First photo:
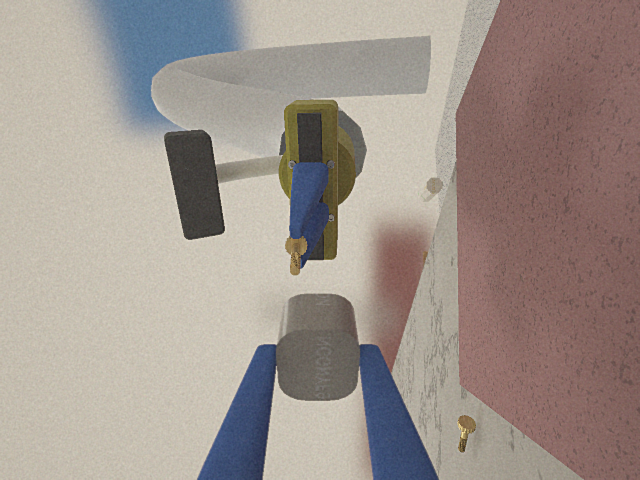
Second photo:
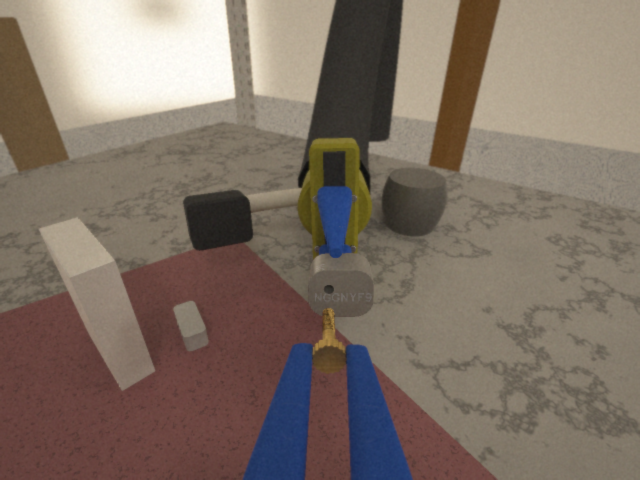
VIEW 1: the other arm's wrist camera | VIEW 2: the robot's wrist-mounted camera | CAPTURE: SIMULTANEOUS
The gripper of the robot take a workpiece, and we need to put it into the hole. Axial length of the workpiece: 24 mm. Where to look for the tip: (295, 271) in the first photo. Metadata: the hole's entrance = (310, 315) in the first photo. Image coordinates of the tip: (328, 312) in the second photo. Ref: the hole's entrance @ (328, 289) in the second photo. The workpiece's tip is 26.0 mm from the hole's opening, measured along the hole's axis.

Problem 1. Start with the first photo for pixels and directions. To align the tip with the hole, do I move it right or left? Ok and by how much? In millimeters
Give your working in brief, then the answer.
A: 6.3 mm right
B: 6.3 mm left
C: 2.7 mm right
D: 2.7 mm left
Tip at (295, 271), hole at (310, 315)
Gap along the axis ≈ 26.0 mm
Pushed straight in, it lands at (290, 316)
Its miss has a component of 20.3 px left
Scale that way ≈ 3.22 px/mm
Offset = 20.3 / 3.22 = 6.3 mm
Answer: A

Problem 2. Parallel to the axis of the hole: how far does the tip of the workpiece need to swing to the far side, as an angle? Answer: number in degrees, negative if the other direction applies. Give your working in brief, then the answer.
Tip at (295, 271)
20 mm back along its center line: (296, 247)
If it were straight, that would be at (297, 246)
The difference has a component of 1.0 px to the far side
At about 2.06 px/mm, that's 1.0 / 2.06 = 0.5 mm
Its back end leans asin(0.5 / 20) = 1° that way, so its tip points to the near side
Answer: 1

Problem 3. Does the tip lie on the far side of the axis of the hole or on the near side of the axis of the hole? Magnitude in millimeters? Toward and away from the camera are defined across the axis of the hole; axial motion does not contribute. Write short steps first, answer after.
The first photo: tip at (295, 271), hole at (310, 315)
The second photo: tip at (328, 312), hole at (328, 289)
Let g be the gap along the axis, d the offset away from the first photo's camera, and s the offset to the right in the first photo
s ≈ -6.3 mm
In the first photo it looks 16.2 mm out along the axis: 0.63 g - 0.77 d - 0.04 s = 16.2
In the second photo it looks 0.0 mm across the axis (right is positive): 0.99 d + 0.11 s = 0.0
Solving: g = 26.2 mm, d = 0.7 mm
Answer: 0.7 mm to the far side
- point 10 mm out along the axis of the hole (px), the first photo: (311, 296)
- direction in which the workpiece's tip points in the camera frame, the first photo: [0.04, 0.44, -0.90]
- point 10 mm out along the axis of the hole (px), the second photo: (328, 302)
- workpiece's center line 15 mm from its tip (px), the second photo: (328, 340)
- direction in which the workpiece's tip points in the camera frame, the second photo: [0.02, -0.36, 0.93]
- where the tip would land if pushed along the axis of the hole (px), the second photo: (329, 275)
